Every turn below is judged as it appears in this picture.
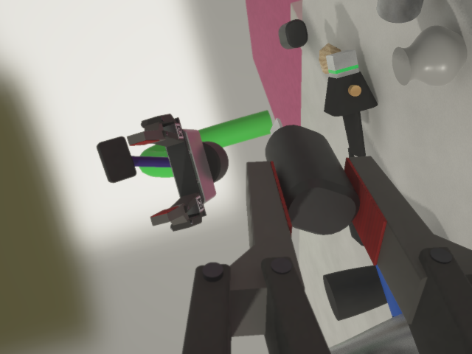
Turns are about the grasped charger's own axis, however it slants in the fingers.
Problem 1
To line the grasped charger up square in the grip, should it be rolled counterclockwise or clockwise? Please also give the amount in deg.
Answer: Counterclockwise, 24 degrees
